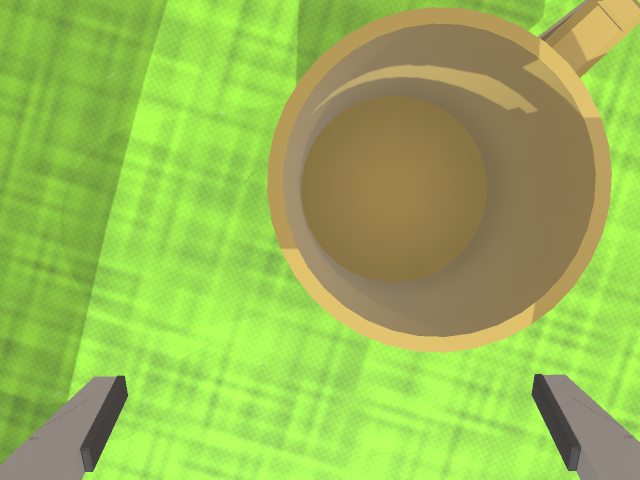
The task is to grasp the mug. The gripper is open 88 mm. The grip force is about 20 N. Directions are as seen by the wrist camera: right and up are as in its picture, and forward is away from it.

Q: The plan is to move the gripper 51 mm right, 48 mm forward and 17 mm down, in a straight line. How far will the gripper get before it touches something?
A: All the way

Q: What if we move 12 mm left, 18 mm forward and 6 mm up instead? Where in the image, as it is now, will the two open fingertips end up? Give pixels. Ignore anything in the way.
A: (100, 345) and (458, 343)

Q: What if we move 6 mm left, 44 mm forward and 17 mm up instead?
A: (155, 290) and (460, 288)
